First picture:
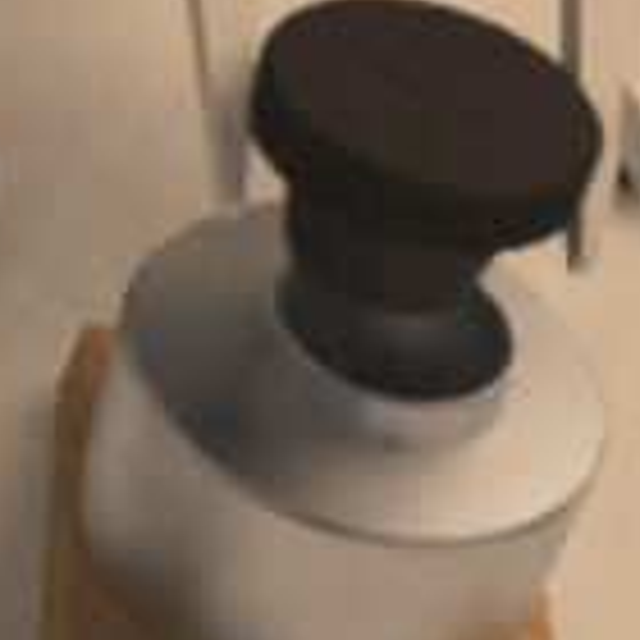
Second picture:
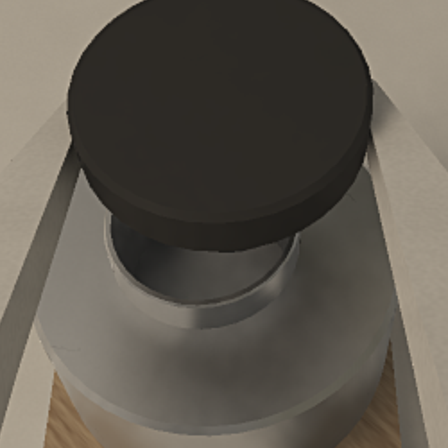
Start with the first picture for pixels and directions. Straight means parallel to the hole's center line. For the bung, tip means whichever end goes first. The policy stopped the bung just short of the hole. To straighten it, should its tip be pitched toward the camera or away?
Its tip should be pitched away from the camera.
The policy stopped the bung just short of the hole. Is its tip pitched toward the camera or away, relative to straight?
Its tip is pitched toward the camera.
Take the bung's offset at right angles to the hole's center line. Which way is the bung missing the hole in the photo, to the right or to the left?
It's missing it to the left.
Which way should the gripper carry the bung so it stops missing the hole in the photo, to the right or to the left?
It should carry it to the right.
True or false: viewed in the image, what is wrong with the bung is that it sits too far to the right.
False
